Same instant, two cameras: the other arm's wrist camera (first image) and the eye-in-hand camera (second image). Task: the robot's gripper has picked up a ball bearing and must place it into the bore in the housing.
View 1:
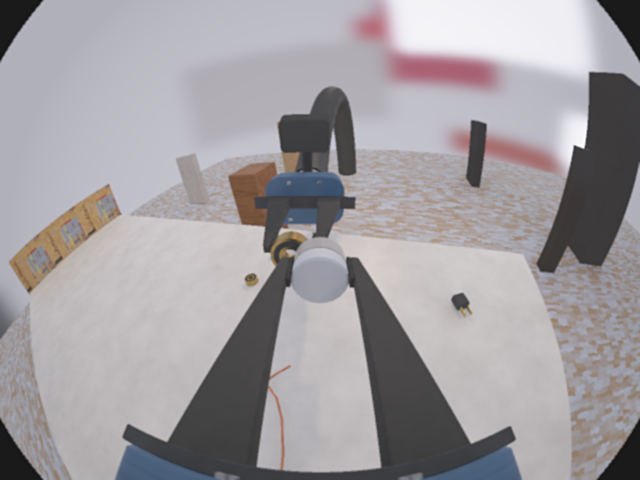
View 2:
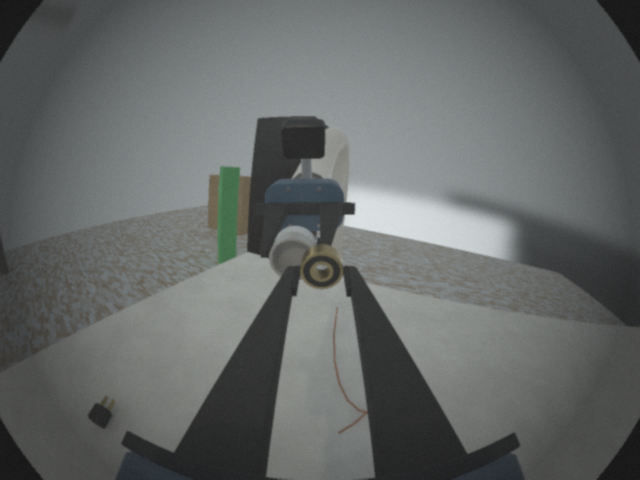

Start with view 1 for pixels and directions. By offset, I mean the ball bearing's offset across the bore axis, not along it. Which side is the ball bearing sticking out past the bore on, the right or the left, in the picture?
left
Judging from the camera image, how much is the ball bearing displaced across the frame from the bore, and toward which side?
19 mm toward the left
